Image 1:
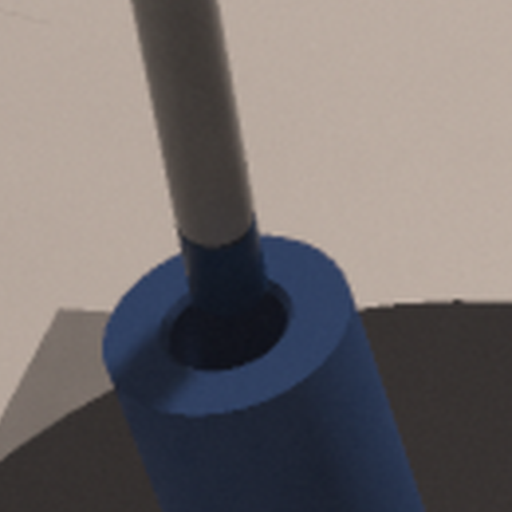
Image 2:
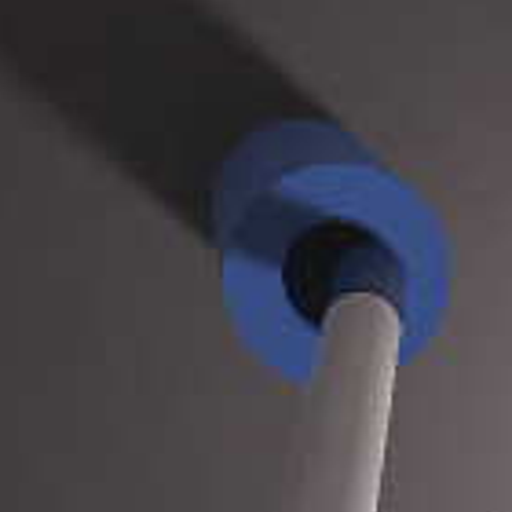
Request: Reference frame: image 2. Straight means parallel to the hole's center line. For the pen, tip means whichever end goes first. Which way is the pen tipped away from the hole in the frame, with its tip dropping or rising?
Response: rising
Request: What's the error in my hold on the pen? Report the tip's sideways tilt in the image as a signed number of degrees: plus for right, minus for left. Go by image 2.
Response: 11°
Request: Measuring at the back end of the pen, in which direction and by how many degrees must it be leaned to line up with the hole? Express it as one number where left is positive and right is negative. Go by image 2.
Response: -11°
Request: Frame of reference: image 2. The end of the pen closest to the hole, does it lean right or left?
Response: It leans right.
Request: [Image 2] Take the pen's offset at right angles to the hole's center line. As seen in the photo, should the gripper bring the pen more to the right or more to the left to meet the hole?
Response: It should bring it more to the left.
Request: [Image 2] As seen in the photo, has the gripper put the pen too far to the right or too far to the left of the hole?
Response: It has put it too far to the right.
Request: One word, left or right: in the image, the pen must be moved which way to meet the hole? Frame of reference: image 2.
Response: left
